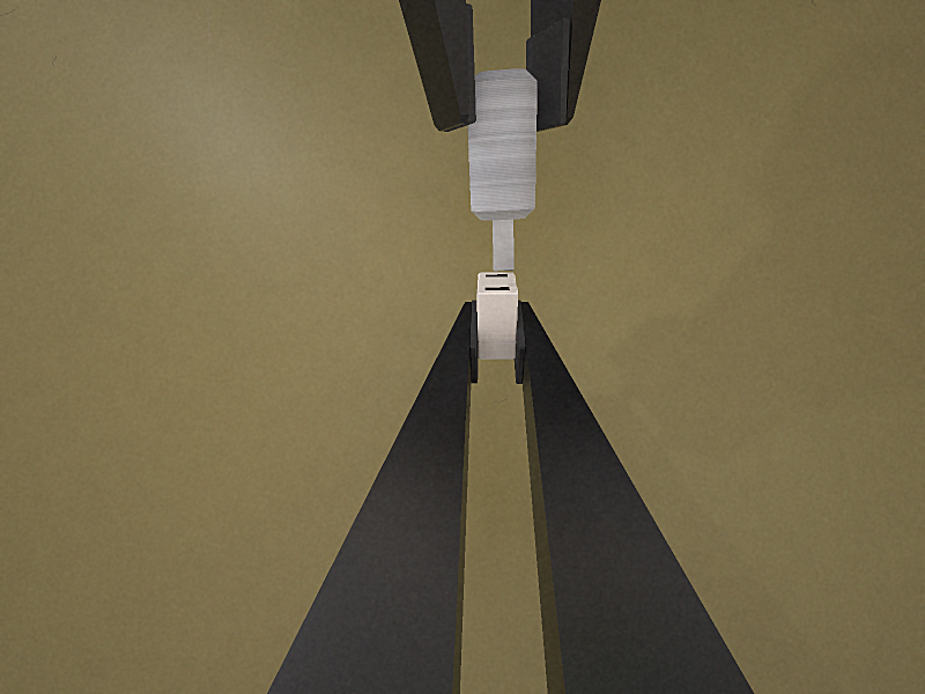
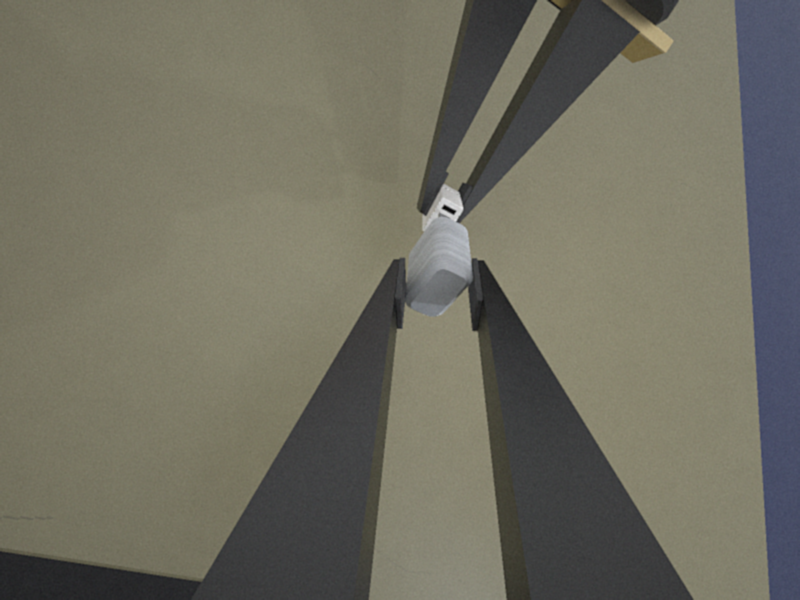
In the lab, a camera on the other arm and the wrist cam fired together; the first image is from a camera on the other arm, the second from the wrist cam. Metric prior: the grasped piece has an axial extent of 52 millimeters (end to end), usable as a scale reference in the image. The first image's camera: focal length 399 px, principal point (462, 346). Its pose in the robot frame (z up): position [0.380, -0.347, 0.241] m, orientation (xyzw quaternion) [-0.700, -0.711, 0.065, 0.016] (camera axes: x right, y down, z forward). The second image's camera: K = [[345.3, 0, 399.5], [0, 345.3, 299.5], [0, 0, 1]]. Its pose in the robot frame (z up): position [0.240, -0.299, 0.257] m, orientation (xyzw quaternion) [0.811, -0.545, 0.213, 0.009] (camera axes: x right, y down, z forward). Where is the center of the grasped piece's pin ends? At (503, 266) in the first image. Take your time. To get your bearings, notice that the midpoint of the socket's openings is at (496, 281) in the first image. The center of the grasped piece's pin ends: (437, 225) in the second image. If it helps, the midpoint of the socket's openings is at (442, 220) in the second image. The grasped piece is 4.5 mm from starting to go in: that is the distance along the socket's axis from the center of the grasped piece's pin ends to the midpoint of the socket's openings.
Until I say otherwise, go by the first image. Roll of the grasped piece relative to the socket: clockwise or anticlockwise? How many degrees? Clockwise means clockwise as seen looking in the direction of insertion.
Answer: 1° clockwise
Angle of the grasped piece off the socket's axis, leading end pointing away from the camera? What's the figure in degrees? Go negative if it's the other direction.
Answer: -7
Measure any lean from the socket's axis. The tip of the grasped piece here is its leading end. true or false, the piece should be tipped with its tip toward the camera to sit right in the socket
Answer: false
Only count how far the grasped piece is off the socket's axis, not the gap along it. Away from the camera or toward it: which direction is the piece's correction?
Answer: Toward the camera.
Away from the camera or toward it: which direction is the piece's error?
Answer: Away from the camera.
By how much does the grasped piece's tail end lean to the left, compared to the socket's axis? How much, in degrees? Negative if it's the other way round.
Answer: 2
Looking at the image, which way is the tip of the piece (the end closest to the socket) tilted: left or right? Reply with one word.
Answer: right
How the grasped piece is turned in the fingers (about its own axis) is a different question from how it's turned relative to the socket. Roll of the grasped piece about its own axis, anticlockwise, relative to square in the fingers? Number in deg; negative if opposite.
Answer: -30
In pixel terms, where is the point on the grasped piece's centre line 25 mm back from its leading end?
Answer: (502, 184)
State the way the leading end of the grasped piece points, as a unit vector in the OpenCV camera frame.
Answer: [0.05, 0.93, 0.37]
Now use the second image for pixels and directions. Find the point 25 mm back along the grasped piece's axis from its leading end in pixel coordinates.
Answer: (437, 254)
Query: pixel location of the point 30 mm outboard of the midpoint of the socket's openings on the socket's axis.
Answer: (445, 248)
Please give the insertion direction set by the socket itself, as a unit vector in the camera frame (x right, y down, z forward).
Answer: [0.05, -0.60, 0.80]
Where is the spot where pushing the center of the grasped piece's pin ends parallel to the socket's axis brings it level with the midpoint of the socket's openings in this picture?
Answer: (436, 221)
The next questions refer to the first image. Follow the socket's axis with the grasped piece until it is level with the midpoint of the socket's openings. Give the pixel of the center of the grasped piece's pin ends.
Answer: (502, 279)
